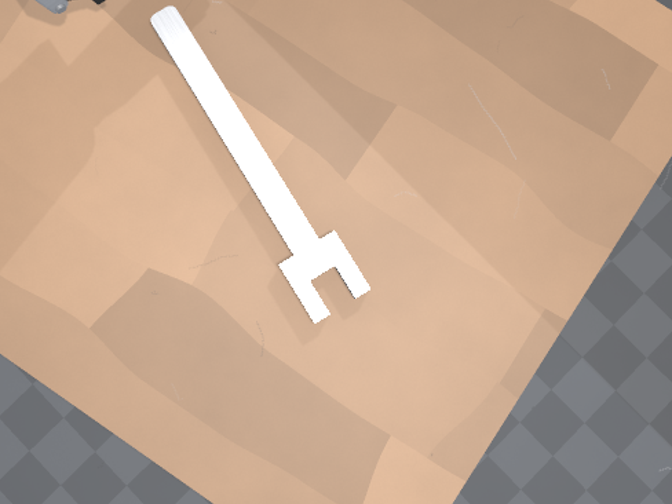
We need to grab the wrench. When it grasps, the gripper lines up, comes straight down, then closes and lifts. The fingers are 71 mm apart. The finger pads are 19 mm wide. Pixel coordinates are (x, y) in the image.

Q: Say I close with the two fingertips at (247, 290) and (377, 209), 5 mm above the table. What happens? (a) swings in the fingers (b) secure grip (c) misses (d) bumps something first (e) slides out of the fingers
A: b
